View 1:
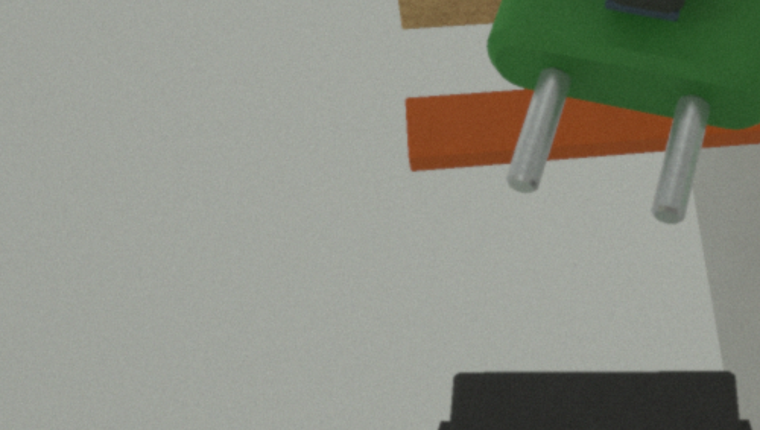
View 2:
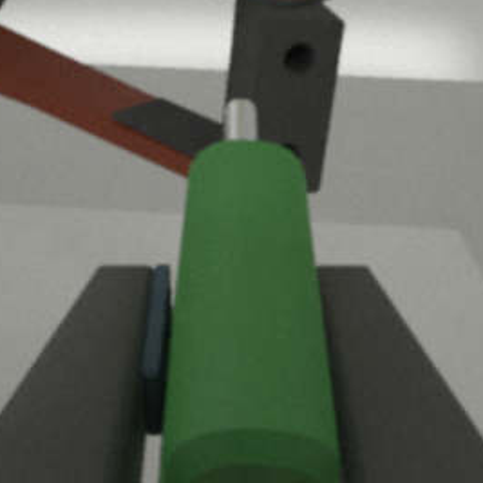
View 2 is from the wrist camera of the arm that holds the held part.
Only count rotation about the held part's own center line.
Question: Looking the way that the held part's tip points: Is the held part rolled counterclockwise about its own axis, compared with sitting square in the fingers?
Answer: no
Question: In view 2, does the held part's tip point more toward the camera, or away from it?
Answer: away
